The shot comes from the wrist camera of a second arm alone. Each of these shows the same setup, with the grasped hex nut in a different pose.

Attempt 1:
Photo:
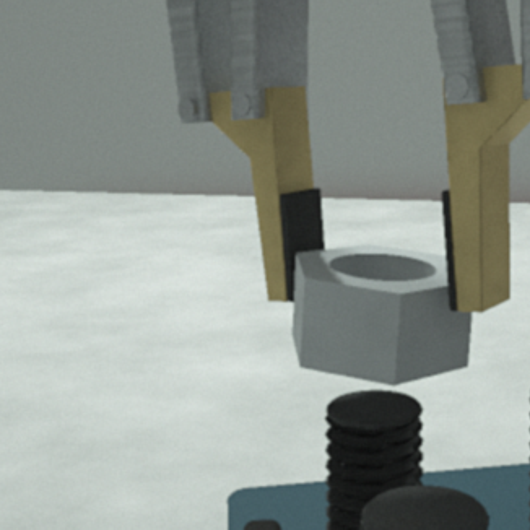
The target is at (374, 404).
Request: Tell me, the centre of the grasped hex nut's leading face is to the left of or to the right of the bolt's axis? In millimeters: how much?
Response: right, 0.7 mm
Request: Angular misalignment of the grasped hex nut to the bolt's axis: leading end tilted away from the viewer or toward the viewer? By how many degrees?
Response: away, 3 deg
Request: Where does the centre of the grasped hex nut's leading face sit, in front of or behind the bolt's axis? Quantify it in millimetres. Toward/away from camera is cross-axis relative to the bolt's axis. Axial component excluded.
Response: in front, 3.3 mm
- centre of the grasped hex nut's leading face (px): (377, 351)
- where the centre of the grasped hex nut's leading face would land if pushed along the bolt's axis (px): (377, 410)

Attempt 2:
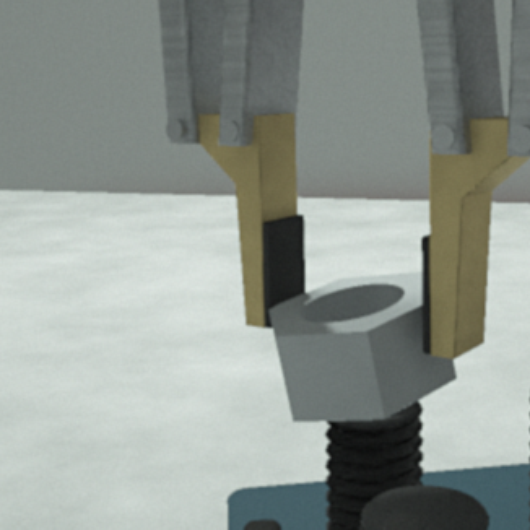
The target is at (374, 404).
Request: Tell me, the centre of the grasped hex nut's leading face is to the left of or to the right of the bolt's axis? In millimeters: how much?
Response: left, 1.0 mm
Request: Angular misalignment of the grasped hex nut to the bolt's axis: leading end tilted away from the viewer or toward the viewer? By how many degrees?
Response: away, 4 deg
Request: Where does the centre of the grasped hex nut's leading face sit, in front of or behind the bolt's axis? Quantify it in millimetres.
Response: in front, 1.4 mm
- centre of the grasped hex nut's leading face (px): (368, 383)
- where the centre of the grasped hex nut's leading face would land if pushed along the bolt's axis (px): (368, 407)

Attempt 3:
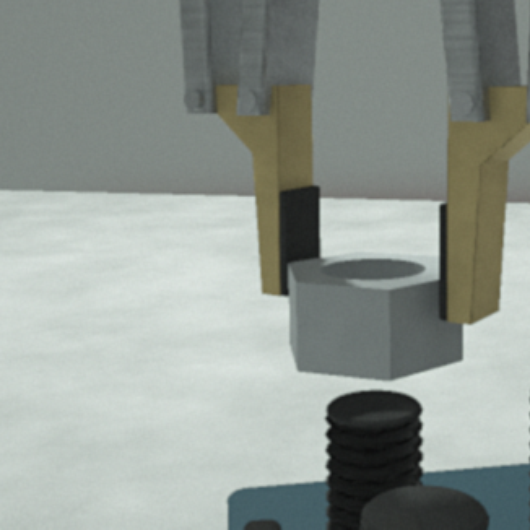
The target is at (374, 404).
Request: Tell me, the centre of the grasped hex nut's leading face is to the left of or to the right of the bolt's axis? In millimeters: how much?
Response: 0.0 mm
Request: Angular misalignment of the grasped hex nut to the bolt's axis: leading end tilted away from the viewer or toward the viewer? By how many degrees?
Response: 0 deg
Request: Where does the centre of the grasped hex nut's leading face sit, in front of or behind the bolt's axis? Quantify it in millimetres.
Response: 0.0 mm
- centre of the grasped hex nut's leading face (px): (373, 352)
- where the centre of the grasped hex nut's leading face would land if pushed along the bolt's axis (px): (374, 404)

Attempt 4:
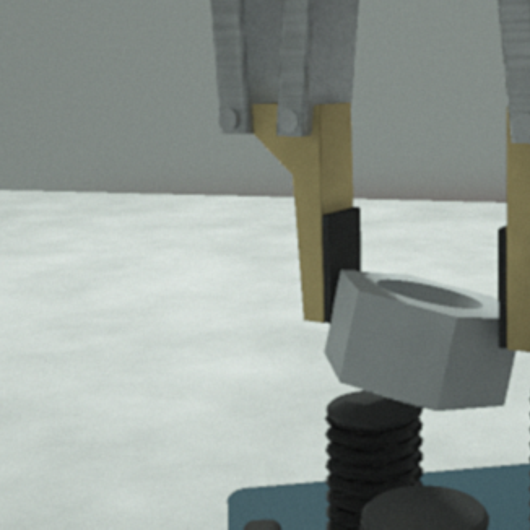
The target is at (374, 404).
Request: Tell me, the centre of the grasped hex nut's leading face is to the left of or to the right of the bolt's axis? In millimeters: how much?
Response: right, 7.4 mm
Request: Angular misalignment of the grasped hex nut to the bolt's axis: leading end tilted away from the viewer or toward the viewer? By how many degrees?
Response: toward, 3 deg
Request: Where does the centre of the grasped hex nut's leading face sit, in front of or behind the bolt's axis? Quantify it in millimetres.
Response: in front, 7.3 mm
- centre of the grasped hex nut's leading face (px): (411, 379)
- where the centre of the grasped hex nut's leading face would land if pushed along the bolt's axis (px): (411, 417)

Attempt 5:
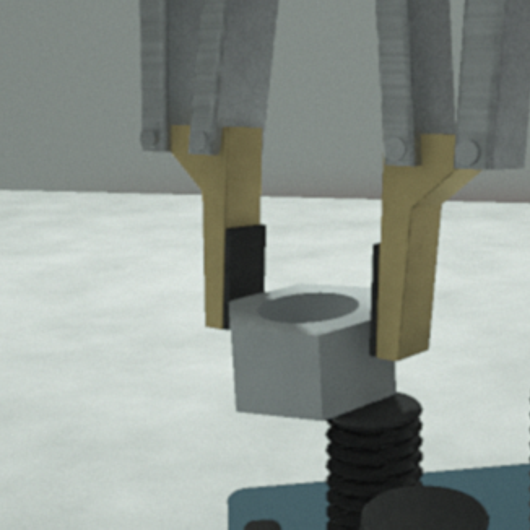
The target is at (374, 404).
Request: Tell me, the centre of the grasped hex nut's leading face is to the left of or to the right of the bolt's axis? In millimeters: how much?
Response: left, 12.4 mm
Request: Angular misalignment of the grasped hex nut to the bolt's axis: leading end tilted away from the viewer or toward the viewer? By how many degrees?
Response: away, 3 deg
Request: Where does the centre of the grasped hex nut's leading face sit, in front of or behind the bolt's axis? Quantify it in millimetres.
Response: behind, 8.3 mm
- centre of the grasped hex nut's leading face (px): (312, 386)
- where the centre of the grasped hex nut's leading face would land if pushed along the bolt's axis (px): (312, 392)

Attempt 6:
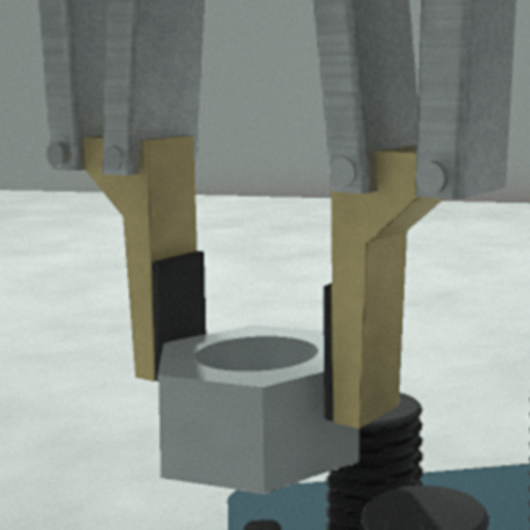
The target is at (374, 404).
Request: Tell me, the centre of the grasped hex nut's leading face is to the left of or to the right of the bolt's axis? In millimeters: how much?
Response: left, 21.4 mm
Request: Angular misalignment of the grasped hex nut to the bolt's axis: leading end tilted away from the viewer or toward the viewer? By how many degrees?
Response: 0 deg
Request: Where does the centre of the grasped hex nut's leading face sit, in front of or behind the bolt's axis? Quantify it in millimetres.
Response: in front, 24.7 mm
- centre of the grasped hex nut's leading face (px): (258, 449)
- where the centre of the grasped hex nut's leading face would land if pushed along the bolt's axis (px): (258, 458)

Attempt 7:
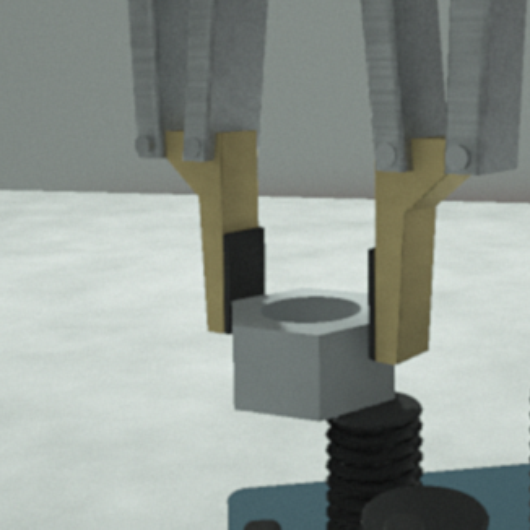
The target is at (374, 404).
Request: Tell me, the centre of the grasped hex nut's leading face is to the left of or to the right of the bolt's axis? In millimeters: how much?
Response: left, 12.7 mm
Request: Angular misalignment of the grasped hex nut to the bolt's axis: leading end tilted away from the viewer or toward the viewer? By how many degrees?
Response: away, 1 deg
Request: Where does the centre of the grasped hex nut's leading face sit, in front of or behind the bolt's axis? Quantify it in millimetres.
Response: behind, 8.9 mm
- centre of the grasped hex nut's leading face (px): (311, 389)
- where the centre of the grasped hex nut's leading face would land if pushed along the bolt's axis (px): (311, 391)
